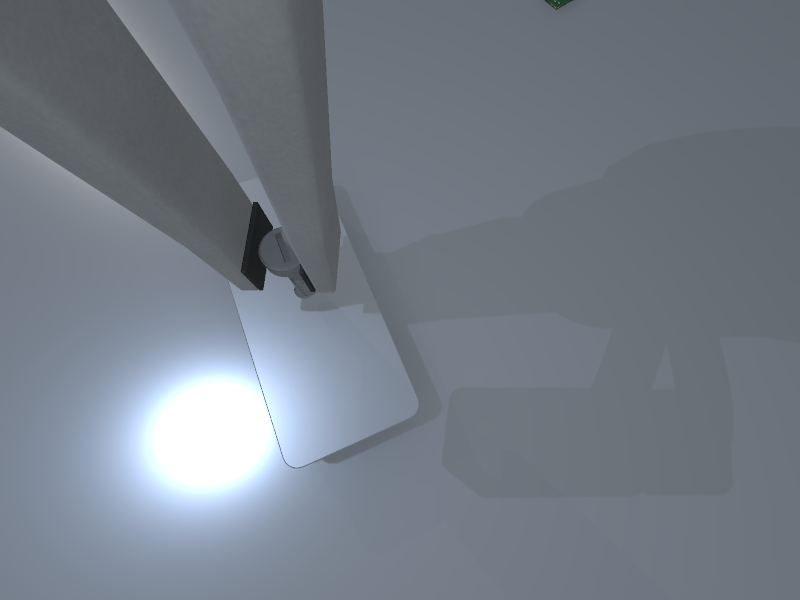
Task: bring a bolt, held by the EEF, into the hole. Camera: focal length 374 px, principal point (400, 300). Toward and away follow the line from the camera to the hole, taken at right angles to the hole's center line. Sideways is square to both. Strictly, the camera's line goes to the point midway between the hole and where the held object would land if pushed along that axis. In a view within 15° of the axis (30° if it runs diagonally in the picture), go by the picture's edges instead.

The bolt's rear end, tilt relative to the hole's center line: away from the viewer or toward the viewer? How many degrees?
2° away

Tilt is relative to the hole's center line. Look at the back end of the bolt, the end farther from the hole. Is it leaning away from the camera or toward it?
Away

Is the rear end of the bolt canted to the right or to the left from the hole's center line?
Left

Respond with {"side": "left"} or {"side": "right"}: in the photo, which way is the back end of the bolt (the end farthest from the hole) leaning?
{"side": "left"}

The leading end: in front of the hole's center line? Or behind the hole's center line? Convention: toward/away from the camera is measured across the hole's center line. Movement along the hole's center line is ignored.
In front

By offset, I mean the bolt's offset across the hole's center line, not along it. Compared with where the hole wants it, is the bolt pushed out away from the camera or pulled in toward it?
Pulled in

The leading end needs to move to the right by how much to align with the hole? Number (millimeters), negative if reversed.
-1.6

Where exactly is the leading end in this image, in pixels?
(308, 287)

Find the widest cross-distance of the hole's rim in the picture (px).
21

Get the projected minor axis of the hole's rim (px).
19

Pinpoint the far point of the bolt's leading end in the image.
(304, 279)

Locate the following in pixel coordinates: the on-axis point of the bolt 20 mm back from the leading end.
(294, 266)

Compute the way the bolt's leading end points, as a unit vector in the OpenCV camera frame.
[0.00, 0.33, 0.94]

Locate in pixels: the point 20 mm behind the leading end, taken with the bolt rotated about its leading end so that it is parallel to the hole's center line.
(297, 266)

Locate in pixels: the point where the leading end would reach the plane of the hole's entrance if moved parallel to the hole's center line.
(310, 292)

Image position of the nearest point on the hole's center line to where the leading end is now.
(301, 284)

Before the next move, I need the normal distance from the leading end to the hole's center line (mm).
2.9
